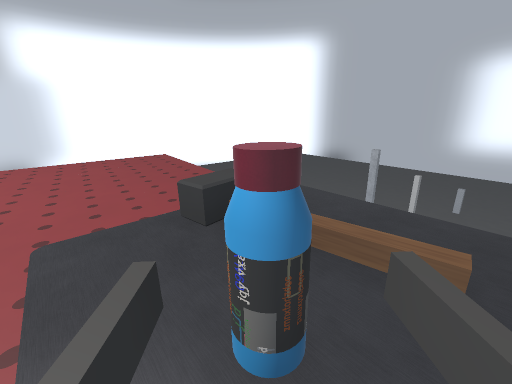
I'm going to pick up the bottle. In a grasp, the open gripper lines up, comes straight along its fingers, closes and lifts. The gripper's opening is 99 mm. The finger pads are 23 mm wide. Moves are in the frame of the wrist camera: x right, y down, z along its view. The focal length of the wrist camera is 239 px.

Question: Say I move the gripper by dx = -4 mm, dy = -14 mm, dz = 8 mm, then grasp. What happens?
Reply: It's held firmly, and lifts cleanly.

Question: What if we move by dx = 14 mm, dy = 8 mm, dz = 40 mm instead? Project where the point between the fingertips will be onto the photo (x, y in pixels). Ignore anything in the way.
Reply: [292, 267]

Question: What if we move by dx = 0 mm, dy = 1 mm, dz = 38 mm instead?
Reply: [269, 255]
